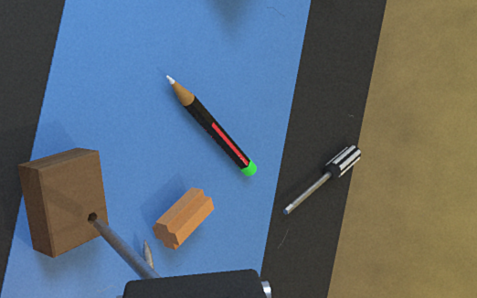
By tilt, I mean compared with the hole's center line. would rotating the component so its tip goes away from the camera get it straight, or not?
no
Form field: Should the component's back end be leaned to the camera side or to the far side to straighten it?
The back end should be leaned 17° to the far side.
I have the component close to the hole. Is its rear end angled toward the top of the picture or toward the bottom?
Bottom
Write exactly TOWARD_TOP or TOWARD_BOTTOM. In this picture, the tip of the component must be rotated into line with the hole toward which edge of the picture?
TOWARD_BOTTOM
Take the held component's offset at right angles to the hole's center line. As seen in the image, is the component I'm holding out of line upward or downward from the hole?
downward
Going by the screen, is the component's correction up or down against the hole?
The correction is up on the screen.
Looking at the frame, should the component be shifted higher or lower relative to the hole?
Higher
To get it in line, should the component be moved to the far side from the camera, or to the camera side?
To the far side from the camera, 2 mm.
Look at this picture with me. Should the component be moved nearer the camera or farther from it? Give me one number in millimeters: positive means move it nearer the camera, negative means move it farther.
-2 mm
